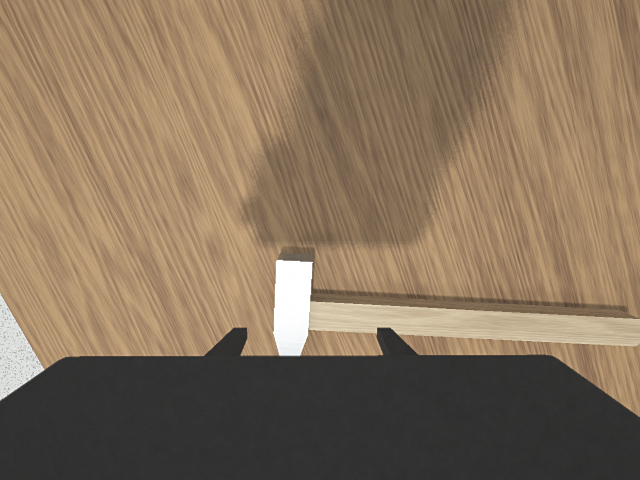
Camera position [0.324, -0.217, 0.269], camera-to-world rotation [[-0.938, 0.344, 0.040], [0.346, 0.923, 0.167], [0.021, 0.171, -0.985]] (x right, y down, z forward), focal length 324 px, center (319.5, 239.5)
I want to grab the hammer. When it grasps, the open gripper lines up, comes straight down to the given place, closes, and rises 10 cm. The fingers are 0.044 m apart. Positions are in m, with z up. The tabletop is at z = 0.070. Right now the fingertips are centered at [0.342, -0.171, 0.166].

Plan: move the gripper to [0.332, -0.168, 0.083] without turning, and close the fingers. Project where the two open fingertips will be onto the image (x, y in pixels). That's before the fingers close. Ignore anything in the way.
[292, 268] and [366, 268]

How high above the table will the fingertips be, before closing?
0.013 m

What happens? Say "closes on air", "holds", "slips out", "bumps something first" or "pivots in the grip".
bumps something first
